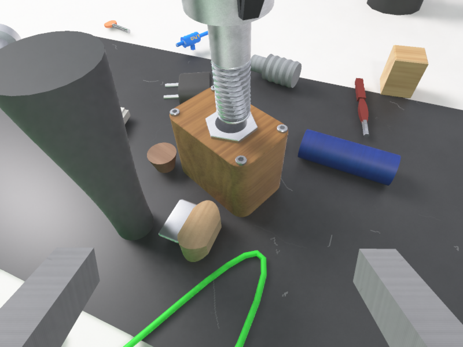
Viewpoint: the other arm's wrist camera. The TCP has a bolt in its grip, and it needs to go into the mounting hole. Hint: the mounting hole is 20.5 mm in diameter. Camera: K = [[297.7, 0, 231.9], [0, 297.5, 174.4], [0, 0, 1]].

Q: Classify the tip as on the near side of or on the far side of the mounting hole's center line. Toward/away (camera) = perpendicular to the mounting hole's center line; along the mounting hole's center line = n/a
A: near side
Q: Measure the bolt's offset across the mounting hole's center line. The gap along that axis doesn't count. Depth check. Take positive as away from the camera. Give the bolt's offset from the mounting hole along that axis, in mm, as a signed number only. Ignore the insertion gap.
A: -8.0
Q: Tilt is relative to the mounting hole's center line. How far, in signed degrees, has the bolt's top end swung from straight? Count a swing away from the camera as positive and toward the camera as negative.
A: -3.5°
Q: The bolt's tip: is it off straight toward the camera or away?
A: Away, by 3.5°.
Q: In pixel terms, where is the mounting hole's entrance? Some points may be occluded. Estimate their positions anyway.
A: [231, 122]
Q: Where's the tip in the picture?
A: [233, 113]
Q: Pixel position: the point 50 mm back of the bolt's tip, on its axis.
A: [229, 29]
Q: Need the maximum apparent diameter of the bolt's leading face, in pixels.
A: 31 px
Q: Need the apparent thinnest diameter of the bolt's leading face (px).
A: 21 px
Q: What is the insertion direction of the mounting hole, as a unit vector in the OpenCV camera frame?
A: [0.03, 0.63, 0.78]
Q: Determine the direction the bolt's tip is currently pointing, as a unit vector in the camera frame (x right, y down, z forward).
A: [0.04, 0.58, 0.81]
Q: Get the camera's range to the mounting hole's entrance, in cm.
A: 19.2 cm
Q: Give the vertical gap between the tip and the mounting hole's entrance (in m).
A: 0.0139 m
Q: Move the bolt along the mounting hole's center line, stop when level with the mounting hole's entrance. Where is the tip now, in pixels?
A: [234, 130]
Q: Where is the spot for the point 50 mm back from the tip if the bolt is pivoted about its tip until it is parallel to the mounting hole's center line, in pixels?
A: [230, 26]
